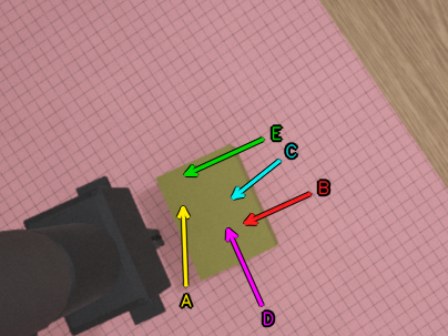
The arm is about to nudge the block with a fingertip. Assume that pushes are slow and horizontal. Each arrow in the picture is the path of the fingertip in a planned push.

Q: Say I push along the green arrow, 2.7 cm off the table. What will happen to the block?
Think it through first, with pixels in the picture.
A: The push goes from [262, 139] to [186, 174].
In the picture, it goes mostly left.
The center of mass is at [219, 211].
The push's line passes above the center of mass.
Pushing left, above the center of mass, turns it counterclockwise.
Answer: It slides, and turns counterclockwise by about 35° (seen from above).
